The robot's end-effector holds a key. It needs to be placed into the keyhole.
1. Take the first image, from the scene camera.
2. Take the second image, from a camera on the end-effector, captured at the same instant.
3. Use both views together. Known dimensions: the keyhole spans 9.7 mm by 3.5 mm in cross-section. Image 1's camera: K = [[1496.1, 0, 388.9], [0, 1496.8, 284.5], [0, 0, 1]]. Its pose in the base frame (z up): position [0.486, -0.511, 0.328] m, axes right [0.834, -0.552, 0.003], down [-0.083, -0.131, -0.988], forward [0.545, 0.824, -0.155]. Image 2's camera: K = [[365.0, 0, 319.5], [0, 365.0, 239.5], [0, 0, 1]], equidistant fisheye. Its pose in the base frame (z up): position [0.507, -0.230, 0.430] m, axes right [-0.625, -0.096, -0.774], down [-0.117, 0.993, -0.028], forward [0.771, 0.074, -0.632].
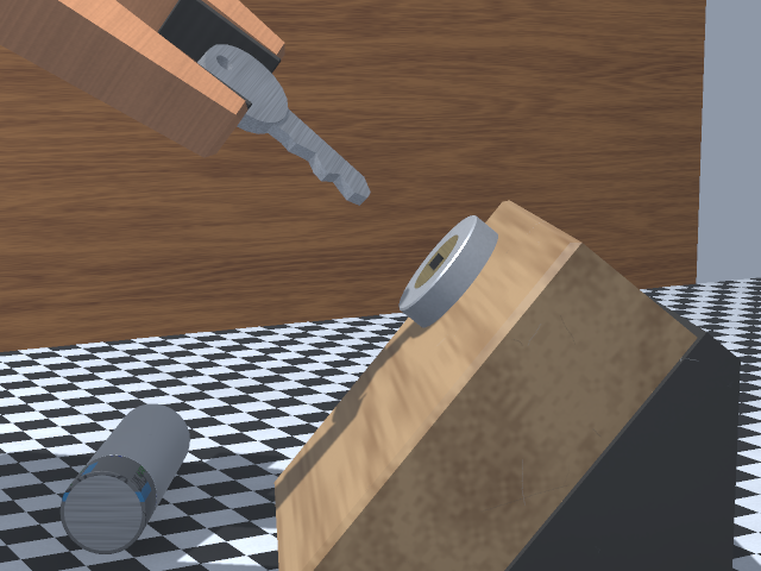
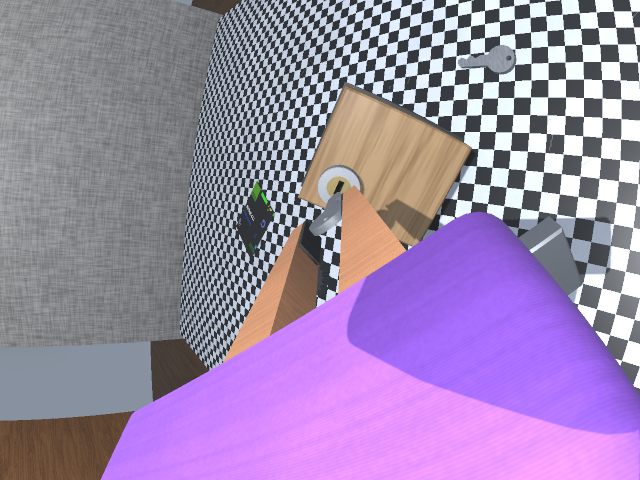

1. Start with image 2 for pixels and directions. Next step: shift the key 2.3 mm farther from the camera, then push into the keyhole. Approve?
No. Swing the key's tail end 3° right, pivoting on its tip. Roll it 29° counterclockwise, as seen from its tail end. Then make that move, and guide it straight in.
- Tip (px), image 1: (365, 199)
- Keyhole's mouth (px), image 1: (436, 261)
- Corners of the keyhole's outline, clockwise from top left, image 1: (438, 252), (444, 258), (433, 271), (428, 264)
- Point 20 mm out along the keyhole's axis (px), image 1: (365, 204)
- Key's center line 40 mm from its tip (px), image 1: (224, 73)
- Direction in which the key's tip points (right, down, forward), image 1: [0.74, 0.65, 0.17]
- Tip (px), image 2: (336, 195)
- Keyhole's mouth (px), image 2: (338, 188)
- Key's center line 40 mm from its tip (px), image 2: (328, 221)
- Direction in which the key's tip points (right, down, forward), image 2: [0.14, -0.41, 0.90]
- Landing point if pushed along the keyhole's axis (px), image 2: (338, 184)
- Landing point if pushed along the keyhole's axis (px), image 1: (440, 259)

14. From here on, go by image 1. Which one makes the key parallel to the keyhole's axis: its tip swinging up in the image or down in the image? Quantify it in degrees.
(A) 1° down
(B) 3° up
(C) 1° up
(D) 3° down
B

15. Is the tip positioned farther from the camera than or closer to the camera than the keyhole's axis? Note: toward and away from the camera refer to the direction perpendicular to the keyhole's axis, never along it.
Closer
